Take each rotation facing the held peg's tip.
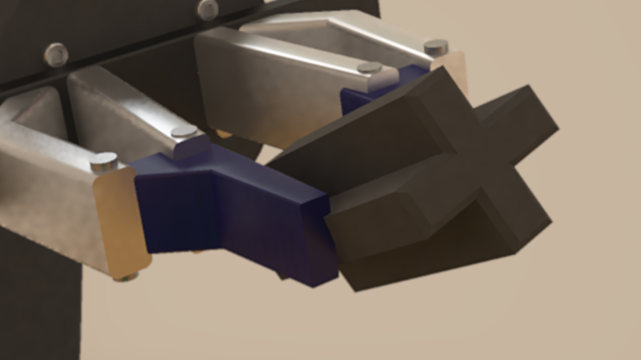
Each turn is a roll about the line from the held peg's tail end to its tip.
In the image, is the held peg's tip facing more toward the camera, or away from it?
Toward
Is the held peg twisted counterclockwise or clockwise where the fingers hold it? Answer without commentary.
Counterclockwise
